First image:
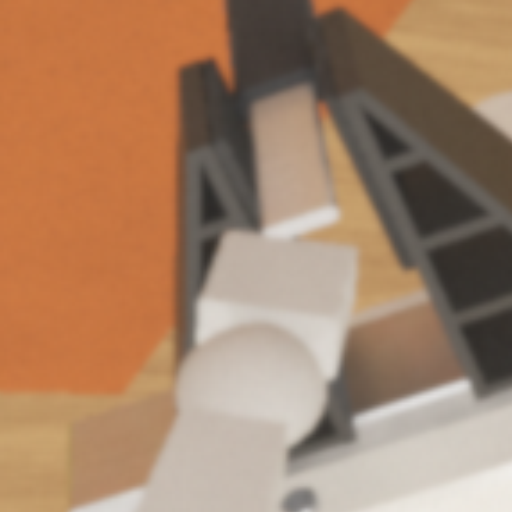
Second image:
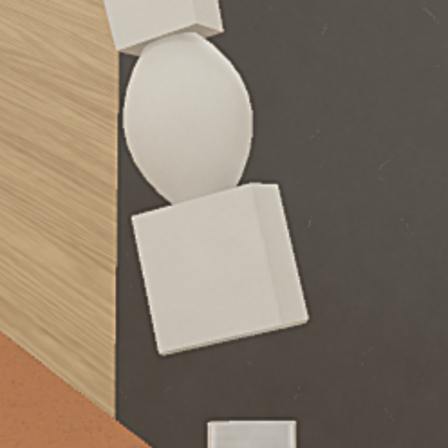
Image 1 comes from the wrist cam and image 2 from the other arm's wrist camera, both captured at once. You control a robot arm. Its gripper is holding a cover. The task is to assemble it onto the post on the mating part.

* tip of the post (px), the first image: (300, 225)
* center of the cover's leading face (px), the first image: (290, 265)
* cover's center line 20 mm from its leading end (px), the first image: (253, 379)
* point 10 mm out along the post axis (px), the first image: (308, 280)
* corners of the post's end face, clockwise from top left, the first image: (260, 231), (334, 205), (340, 218), (267, 244)
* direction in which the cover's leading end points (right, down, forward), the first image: [0.26, -0.41, 0.87]
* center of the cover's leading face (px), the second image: (234, 339)
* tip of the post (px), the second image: (251, 423)
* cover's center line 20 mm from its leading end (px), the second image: (190, 133)
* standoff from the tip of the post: 8 mm
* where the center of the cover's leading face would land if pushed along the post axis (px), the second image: (236, 421)
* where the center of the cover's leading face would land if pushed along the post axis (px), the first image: (284, 224)
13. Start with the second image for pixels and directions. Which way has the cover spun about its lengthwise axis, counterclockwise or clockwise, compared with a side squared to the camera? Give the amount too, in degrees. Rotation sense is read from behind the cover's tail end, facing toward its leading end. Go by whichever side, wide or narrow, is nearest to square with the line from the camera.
25° clockwise
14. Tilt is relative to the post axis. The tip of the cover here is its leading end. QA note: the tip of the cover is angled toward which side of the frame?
Right
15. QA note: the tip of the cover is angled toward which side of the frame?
Right
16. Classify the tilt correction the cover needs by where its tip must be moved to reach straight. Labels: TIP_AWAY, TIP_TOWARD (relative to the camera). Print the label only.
TIP_AWAY
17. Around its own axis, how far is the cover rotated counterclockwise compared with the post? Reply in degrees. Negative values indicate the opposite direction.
-24
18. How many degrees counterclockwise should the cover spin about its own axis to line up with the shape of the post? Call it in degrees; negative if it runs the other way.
+24
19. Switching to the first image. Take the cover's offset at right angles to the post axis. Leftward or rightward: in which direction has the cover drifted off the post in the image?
Leftward
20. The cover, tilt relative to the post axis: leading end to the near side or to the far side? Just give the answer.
far side
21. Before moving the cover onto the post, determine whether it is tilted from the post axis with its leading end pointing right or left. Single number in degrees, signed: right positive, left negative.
+13
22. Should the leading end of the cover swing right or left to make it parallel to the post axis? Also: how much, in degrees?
13° left
